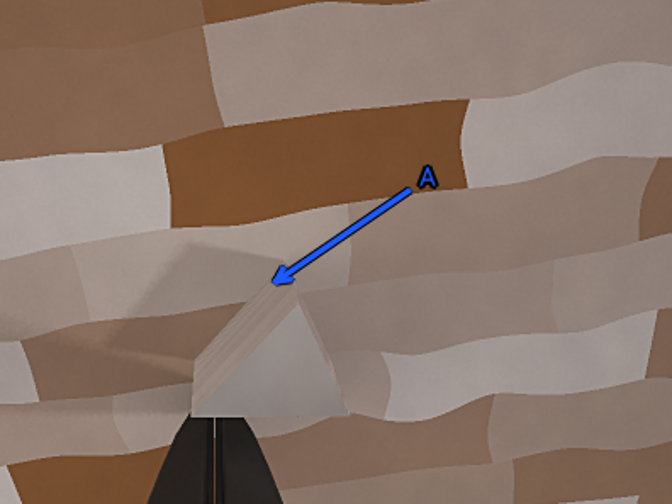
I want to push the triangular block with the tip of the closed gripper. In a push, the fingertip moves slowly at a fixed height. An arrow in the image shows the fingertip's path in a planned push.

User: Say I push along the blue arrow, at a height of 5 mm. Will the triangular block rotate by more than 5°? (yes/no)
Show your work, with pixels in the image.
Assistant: The push goes from [408, 190] to [275, 281].
In the image, it goes mostly left.
The center of mass is at [274, 352]. Projected to the push's height, it's at [271, 335].
The push's line passes above the center of mass.
Pushing left, above the center of mass, turns it counterclockwise.
Answer: yes
